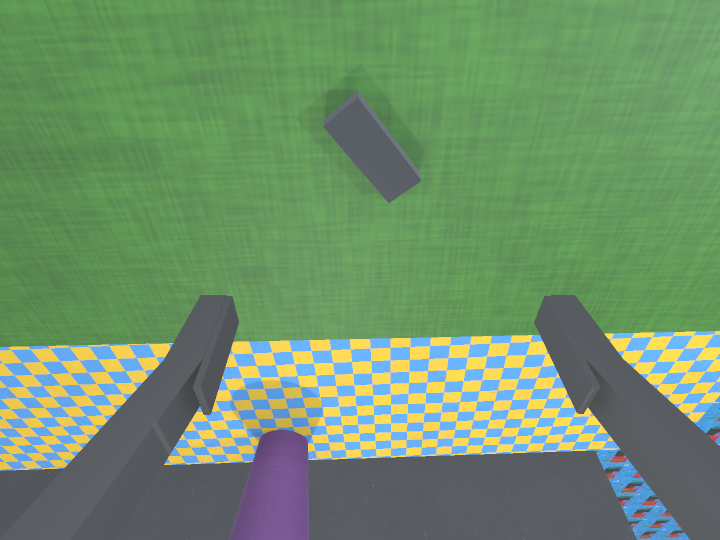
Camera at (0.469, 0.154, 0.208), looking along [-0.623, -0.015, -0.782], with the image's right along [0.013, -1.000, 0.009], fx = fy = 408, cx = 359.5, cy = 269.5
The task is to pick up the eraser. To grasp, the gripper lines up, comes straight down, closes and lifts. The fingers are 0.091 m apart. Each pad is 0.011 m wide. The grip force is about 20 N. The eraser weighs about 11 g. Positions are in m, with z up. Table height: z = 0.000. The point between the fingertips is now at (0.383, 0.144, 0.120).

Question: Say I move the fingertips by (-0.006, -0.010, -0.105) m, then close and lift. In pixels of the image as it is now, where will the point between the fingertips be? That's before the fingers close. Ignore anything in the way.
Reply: (393, 174)

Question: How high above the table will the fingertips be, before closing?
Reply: 0.015 m

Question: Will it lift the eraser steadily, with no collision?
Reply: No

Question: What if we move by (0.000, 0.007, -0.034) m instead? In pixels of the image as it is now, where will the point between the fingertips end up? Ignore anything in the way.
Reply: (363, 244)

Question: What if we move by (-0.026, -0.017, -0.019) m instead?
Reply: (425, 324)

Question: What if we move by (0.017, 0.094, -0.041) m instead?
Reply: (116, 192)

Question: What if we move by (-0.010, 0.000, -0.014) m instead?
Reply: (384, 301)

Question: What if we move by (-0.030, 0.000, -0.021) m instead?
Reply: (380, 326)

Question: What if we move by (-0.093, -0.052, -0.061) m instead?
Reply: (465, 352)

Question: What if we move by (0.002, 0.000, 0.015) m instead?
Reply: (391, 343)

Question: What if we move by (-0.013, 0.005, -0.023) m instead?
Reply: (368, 289)
